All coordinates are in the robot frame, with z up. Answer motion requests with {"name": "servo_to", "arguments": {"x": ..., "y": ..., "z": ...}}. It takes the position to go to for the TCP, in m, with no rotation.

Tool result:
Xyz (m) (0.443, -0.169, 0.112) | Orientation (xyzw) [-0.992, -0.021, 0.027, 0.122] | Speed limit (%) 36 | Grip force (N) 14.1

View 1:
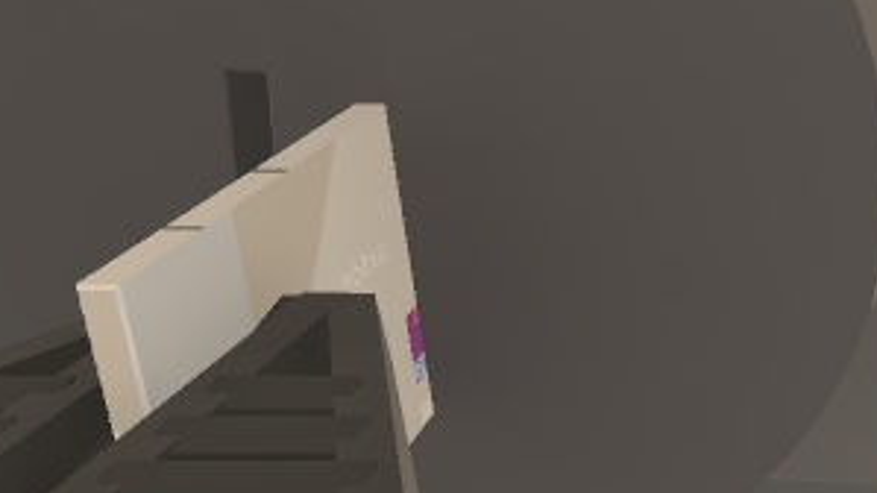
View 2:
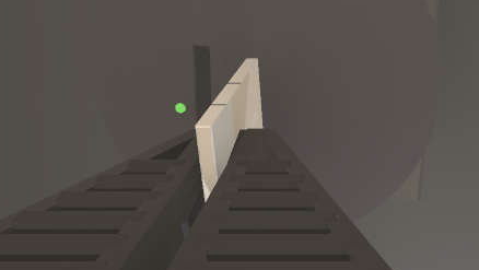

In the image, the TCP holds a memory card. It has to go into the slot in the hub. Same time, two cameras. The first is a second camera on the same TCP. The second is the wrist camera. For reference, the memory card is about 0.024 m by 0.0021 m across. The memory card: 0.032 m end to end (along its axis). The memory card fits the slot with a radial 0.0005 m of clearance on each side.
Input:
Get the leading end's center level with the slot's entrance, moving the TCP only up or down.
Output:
{"name": "servo_to", "arguments": {"x": 0.443, "y": -0.169, "z": 0.110}}
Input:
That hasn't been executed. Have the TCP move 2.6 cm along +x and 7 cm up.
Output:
{"name": "servo_to", "arguments": {"x": 0.469, "y": -0.169, "z": 0.182}}
